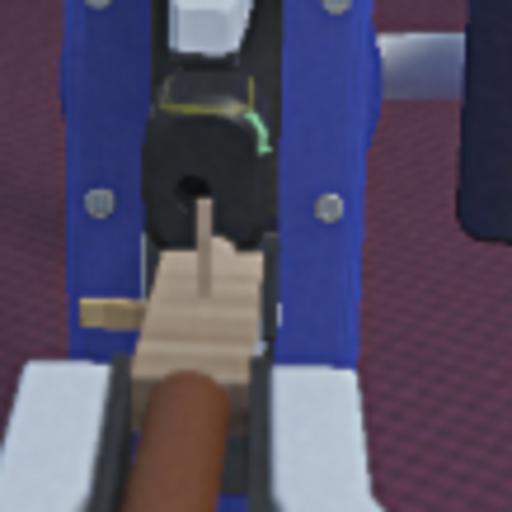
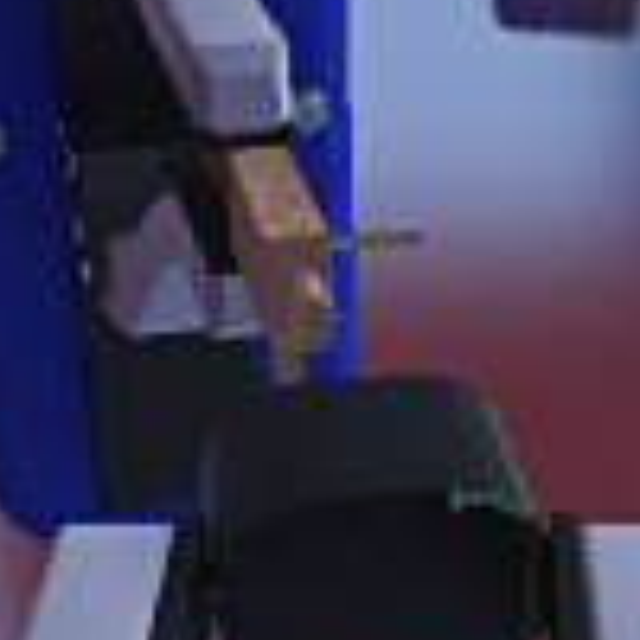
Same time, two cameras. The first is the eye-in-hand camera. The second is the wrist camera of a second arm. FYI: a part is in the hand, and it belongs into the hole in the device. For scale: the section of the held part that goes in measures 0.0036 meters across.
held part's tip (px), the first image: (216, 253)
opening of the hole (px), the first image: (192, 193)
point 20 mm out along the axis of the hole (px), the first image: (184, 257)
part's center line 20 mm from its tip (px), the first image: (199, 348)
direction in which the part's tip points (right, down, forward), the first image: [0.05, -0.45, 0.89]
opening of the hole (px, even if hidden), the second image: (342, 483)
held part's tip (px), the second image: (310, 319)
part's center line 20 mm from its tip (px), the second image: (272, 228)
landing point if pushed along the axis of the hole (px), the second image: (340, 441)
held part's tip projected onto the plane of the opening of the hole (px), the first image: (220, 194)

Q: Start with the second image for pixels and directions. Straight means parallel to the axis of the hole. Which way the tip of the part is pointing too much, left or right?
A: It points too much to the right.

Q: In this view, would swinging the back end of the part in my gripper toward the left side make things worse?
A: Yes

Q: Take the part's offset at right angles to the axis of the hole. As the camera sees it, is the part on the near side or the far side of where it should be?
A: the near side

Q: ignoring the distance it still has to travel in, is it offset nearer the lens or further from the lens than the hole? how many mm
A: nearer the lens, 3.0 mm

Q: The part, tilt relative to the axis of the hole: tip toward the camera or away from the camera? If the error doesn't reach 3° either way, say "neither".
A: neither

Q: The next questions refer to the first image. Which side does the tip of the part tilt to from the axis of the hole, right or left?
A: right

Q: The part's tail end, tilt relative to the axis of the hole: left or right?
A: left
